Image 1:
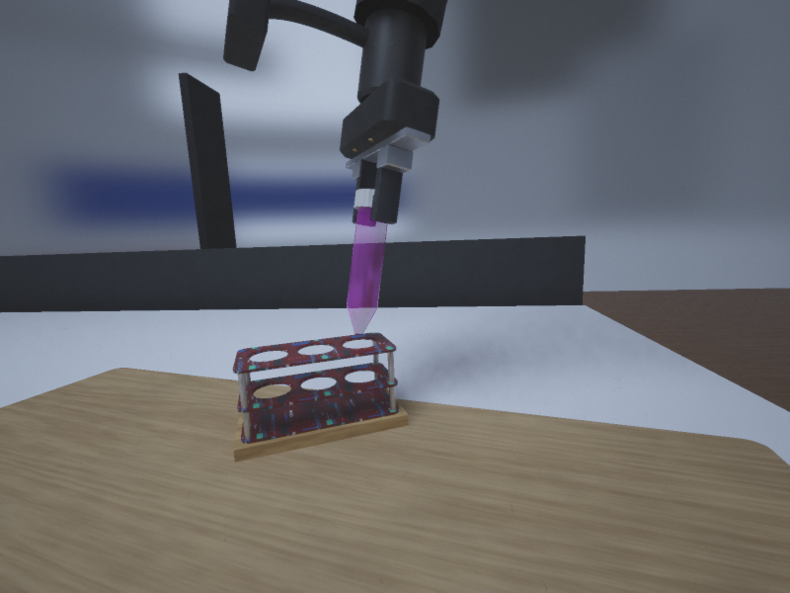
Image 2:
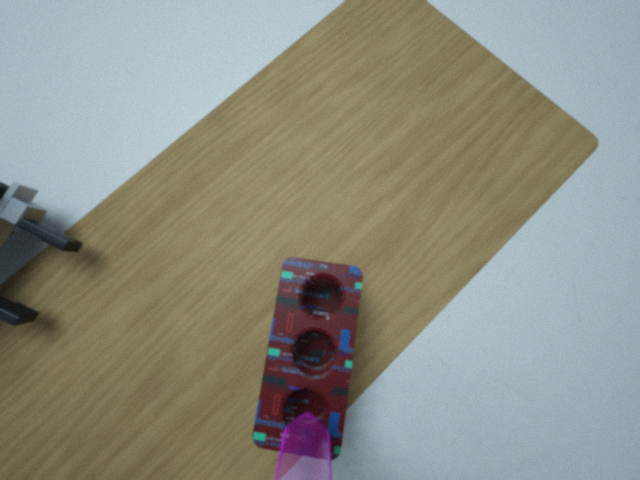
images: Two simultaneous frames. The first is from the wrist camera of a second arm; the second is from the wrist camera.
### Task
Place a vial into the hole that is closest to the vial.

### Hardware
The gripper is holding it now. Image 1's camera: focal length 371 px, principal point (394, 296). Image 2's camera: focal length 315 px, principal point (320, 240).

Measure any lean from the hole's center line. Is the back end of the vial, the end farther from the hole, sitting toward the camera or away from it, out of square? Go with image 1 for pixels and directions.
Away from it
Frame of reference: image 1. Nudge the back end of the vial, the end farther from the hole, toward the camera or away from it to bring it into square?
Toward the camera
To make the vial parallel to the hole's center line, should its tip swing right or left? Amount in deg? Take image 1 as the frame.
10° right
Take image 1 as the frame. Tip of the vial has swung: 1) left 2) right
1
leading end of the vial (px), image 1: (358, 334)
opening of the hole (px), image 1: (359, 342)
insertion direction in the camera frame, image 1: [0.04, 0.98, 0.17]
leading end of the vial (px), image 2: (307, 416)
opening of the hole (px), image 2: (304, 412)
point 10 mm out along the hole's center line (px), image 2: (303, 418)
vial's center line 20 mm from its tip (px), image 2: (306, 436)
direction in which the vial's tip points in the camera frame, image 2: [0.00, 0.00, 1.00]
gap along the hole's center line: 6.5 mm
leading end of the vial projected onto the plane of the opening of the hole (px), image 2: (308, 413)
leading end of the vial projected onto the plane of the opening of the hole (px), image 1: (359, 341)
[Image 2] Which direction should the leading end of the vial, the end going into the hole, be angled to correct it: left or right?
right
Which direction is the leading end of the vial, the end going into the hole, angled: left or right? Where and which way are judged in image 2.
left
